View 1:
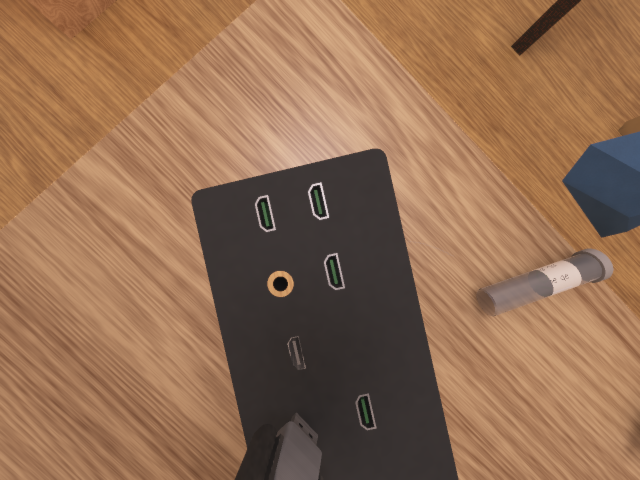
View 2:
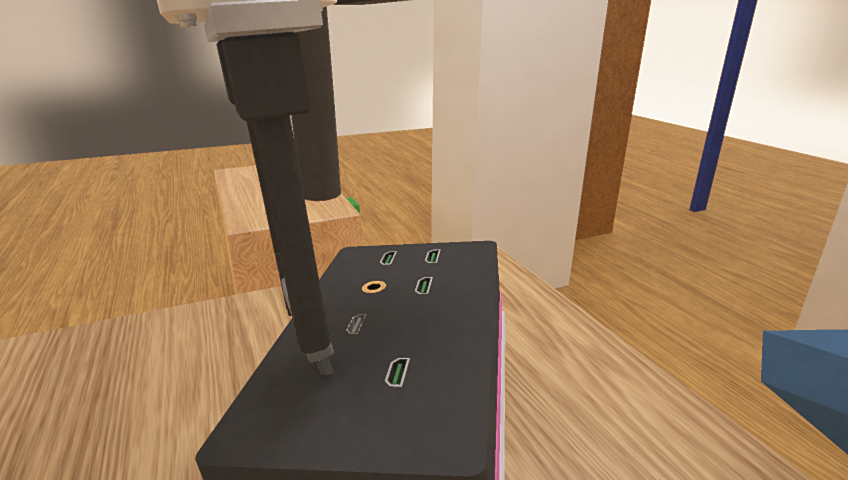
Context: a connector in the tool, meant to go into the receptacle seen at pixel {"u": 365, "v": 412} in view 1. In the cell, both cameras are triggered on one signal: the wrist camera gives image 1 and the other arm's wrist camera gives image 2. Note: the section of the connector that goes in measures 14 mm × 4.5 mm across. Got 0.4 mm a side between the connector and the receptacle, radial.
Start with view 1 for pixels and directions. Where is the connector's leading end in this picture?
(304,426)
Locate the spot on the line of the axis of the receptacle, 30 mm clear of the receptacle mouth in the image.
(374,466)
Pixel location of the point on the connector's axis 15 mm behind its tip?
(296,454)
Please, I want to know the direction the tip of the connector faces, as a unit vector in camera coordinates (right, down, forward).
[0.11, -0.08, 0.99]
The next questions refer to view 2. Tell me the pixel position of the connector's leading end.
(324,365)
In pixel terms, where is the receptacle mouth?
(397,371)
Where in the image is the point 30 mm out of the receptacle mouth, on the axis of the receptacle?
(385,301)
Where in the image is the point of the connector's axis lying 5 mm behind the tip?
(320,354)
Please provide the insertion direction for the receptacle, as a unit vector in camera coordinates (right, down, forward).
[0.11, 0.91, 0.39]
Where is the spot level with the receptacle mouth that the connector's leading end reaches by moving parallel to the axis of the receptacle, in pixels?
(325,370)
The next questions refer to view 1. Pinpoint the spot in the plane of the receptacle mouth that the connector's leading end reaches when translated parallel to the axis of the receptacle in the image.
(304,423)
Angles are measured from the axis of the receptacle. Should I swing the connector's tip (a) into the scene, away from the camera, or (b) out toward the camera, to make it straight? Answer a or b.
a
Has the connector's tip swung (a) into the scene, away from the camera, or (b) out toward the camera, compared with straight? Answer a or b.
b
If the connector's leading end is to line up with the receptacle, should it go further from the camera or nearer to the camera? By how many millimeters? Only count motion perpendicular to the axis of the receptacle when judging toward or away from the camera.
6.1 mm nearer
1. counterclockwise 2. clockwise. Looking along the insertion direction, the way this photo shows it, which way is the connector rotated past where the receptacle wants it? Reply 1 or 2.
1
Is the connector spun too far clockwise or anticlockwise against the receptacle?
anticlockwise
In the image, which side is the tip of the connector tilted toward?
Right
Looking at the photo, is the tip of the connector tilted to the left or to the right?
To the right.
